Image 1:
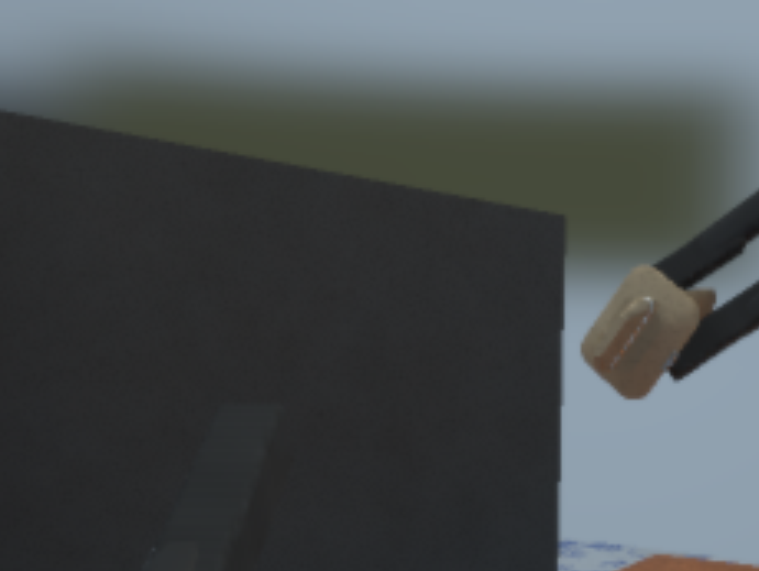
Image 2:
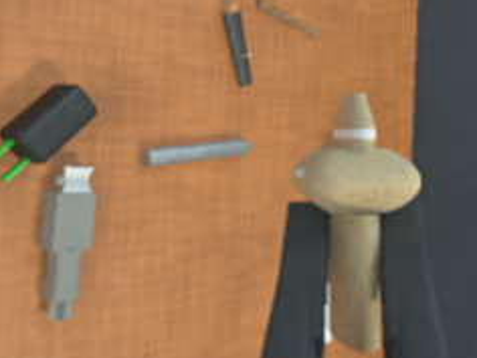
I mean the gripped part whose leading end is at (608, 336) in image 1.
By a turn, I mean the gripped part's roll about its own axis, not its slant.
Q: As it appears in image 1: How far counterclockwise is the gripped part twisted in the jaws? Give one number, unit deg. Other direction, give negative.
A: 14
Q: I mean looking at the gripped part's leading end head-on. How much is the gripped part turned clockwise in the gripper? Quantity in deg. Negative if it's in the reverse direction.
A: -14
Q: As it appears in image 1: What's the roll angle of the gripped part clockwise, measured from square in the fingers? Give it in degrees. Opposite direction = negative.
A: -14
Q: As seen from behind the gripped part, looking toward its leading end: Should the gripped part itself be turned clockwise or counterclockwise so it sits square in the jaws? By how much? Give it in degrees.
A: 14° counterclockwise
